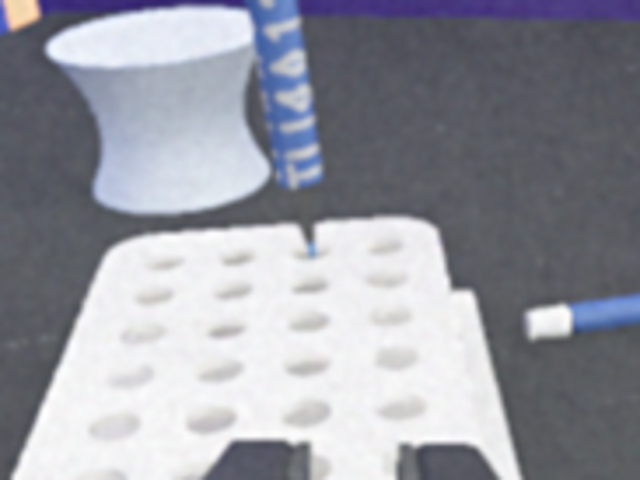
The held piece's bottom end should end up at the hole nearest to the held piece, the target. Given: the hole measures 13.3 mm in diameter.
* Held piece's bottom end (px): (313, 260)
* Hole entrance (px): (305, 413)
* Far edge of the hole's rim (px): (304, 398)
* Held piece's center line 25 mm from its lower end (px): (295, 152)
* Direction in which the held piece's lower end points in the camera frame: [0.12, 0.83, 0.55]
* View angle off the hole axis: 56.9°
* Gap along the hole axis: 0.0389 m
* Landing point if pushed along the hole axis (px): (328, 408)
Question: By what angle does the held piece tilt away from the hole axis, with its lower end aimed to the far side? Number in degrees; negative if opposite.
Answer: 0.4
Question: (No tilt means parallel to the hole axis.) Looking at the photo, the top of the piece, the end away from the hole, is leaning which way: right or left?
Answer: left
